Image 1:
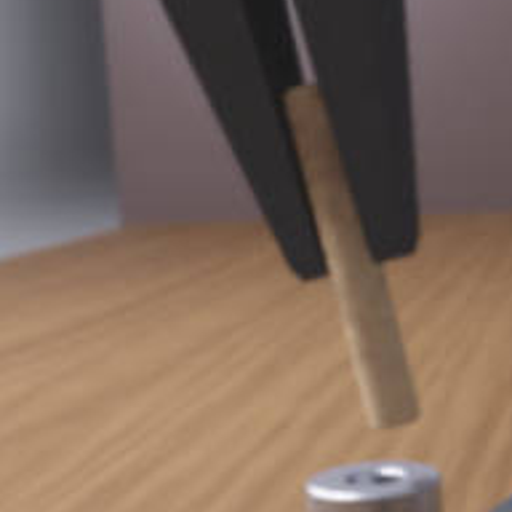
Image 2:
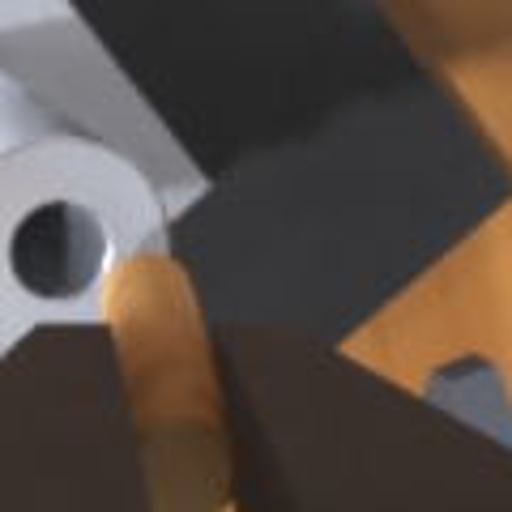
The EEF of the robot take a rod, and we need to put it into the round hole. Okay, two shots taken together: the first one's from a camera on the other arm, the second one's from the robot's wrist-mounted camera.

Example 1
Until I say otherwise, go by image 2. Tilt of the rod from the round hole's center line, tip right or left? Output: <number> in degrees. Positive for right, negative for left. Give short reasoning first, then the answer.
Tip at (146,295)
30 mm back along its center line: (172,426)
If it were straight, that would be at (297,424)
The difference has a component of 121.2 px left
At about 18.19 px/mm, that's 121.2 / 18.19 = 6.7 mm
Its tail end leans asin(6.7 / 30) = 13° that way, so its tip points right
Answer: 13
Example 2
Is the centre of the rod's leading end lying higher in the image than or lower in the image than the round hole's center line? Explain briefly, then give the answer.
Tip at (146,295), round hole at (59,251)
Gap along the axis ≈ 6.6 mm
Pushed straight in, it lands at (119,272)
Its miss has a component of 24.5 px toward the bottom of the picture
Scale that way ≈ 14.85 px/mm
Offset = 24.5 / 14.85 = 1.6 mm
Answer: lower
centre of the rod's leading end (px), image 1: (397,424)
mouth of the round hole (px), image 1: (374,477)
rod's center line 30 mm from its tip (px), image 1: (328,163)
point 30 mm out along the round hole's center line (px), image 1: (359,214)
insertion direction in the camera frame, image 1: [0.03, 0.99, 0.14]
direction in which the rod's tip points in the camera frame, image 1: [0.24, 0.97, 0.07]
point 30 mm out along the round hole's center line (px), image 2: (188,366)
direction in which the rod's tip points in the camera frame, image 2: [0.00, -0.13, 0.99]
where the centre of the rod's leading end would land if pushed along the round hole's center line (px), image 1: (400,482)
